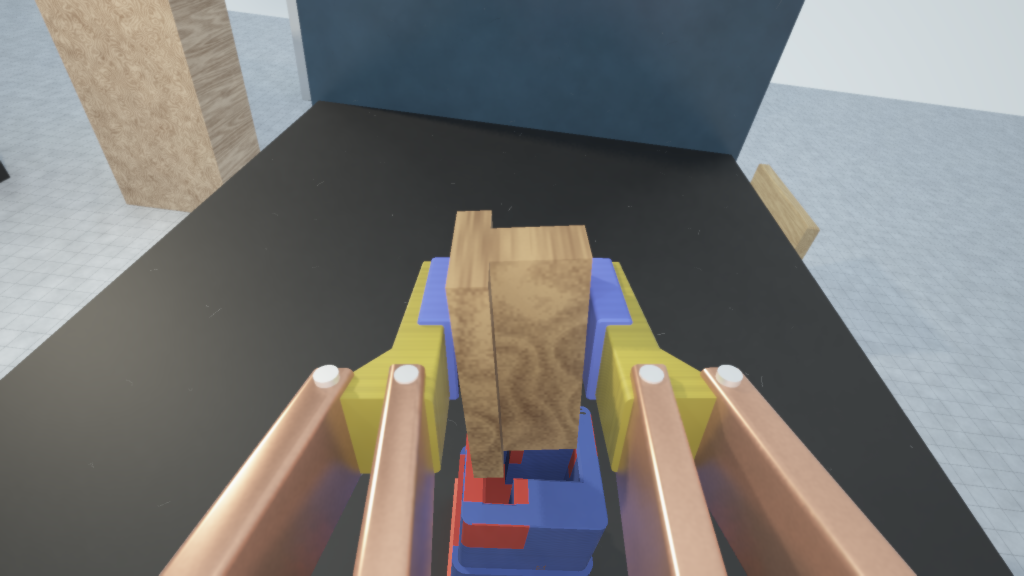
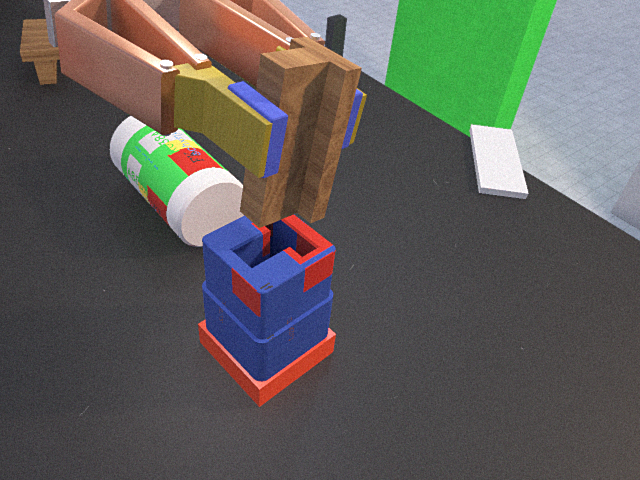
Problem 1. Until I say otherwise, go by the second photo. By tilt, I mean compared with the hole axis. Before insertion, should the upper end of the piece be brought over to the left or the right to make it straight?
left
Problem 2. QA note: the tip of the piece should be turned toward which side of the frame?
Right
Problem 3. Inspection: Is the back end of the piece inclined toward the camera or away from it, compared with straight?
The back end is inclined 4° away from the camera.
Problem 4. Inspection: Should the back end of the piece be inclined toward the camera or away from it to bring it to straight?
The back end should be inclined 4° toward the camera.
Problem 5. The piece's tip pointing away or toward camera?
toward
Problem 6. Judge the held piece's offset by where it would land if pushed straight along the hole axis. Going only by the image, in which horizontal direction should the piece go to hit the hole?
Leftward
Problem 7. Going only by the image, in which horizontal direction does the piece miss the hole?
Rightward
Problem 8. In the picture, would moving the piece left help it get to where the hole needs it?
Yes
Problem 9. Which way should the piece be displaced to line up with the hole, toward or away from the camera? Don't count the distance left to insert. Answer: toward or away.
toward
